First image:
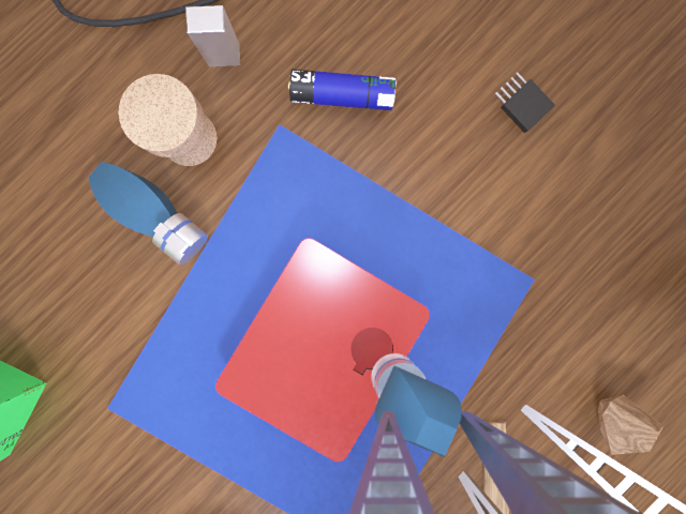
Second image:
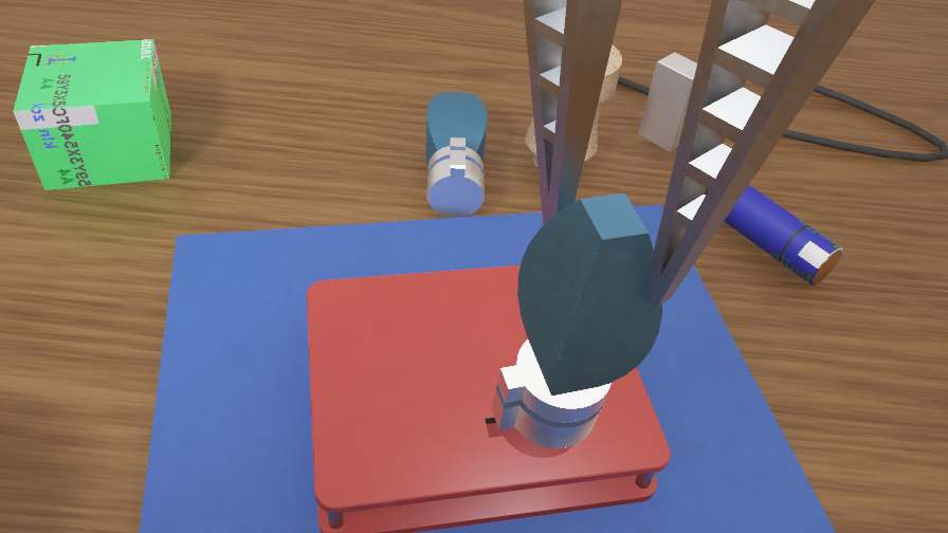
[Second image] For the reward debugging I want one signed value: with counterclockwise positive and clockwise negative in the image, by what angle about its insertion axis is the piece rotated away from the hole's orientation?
6°
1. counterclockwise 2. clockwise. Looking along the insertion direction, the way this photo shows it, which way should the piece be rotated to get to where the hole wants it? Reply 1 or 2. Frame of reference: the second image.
2
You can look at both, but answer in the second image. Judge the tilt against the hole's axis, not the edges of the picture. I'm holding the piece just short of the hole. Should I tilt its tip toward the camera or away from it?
Toward the camera.
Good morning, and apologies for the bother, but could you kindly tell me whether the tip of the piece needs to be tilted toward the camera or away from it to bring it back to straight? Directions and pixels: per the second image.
Toward
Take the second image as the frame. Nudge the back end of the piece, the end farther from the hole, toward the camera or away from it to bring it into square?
Away from it
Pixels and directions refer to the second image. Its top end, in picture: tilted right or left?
right
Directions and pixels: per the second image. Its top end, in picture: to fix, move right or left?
left
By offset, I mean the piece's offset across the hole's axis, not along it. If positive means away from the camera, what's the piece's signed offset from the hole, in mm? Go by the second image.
-14 mm
